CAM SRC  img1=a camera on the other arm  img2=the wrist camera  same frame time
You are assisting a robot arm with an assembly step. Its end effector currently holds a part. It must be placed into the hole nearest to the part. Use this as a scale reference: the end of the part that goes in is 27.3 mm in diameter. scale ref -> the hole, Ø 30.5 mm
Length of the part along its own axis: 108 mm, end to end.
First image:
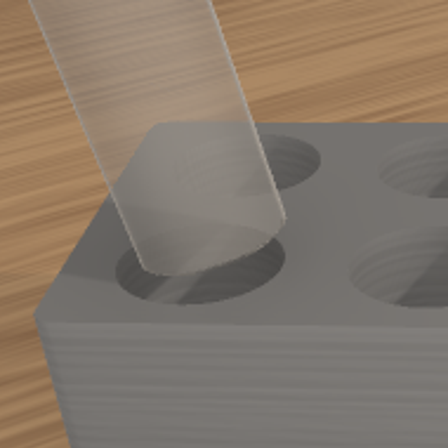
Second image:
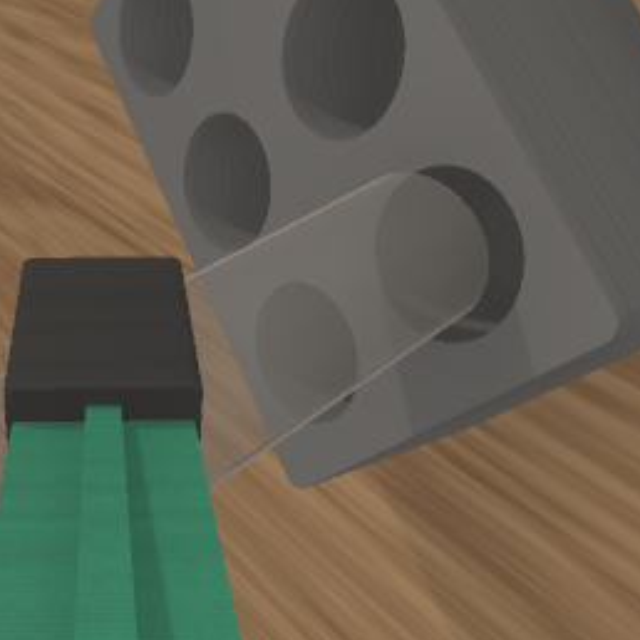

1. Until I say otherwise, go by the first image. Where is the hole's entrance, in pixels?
[200, 262]
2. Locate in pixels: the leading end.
[215, 243]
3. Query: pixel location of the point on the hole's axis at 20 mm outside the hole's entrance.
[181, 155]
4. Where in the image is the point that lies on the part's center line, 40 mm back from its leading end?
[127, 16]
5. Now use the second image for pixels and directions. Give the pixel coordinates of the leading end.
[418, 247]
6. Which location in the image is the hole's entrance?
[443, 255]
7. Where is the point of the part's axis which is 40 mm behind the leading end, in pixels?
[258, 343]
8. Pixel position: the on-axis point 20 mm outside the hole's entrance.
[360, 273]
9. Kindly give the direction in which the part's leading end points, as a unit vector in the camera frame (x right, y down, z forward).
[0.76, -0.42, 0.49]
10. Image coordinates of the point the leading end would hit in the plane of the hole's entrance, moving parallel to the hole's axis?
[430, 245]
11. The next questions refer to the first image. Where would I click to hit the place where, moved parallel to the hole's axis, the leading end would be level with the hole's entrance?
[217, 258]
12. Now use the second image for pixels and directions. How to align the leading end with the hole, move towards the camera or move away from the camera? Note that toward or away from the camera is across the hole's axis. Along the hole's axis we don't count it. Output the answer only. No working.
Towards
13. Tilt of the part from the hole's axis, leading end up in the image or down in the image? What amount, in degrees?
Up, 13°
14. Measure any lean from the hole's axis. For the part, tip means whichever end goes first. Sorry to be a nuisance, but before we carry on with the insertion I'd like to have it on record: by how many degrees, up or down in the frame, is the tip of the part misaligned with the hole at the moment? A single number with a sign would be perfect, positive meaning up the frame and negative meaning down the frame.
+13°
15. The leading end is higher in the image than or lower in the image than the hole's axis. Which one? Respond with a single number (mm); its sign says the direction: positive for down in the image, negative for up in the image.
-2.2
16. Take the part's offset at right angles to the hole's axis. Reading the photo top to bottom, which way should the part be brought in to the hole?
Toward the bottom
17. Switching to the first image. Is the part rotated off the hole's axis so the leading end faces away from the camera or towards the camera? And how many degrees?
Towards, 7°
